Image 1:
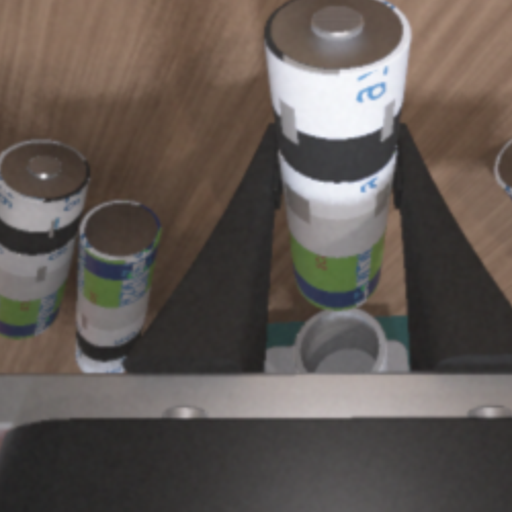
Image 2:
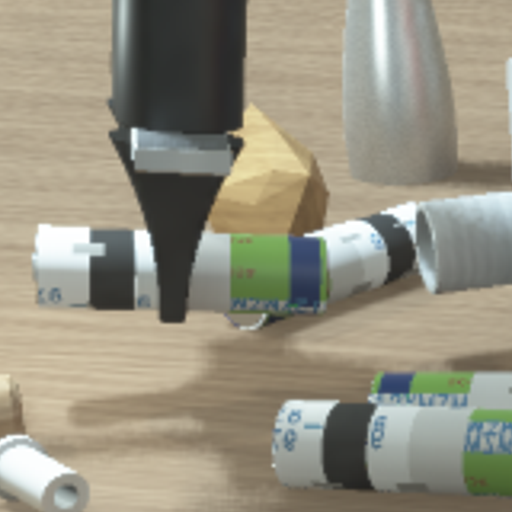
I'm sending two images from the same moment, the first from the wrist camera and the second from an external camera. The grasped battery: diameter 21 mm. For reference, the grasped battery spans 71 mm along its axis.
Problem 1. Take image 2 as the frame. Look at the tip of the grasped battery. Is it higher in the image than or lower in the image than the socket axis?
Lower

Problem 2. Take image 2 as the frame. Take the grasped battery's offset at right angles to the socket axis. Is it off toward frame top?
No

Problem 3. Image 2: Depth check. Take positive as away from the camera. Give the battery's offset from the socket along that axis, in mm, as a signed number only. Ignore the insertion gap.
+4.0

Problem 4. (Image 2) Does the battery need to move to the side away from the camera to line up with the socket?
No

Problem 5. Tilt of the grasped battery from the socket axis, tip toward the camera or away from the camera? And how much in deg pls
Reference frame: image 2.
Toward, 4 degrees

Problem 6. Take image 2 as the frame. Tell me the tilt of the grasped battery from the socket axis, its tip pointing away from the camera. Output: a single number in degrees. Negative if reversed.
-4

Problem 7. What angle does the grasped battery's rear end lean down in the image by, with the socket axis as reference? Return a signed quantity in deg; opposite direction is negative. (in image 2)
-9

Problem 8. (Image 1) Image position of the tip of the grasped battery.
(337, 270)

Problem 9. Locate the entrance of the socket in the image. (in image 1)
(339, 347)

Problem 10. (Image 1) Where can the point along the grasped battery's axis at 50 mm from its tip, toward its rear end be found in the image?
(337, 125)

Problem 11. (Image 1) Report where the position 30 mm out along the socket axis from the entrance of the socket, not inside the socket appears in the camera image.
(324, 280)

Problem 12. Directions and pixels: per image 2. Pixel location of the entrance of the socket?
(425, 248)

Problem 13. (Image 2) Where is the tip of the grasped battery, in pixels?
(324, 276)

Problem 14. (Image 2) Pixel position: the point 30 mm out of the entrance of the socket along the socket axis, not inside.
(311, 262)

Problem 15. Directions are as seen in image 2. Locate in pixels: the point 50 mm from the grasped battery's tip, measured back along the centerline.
(122, 269)

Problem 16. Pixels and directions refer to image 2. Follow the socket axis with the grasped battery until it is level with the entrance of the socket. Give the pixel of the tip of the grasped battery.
(424, 264)

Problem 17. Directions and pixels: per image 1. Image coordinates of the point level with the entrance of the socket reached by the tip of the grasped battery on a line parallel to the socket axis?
(349, 328)
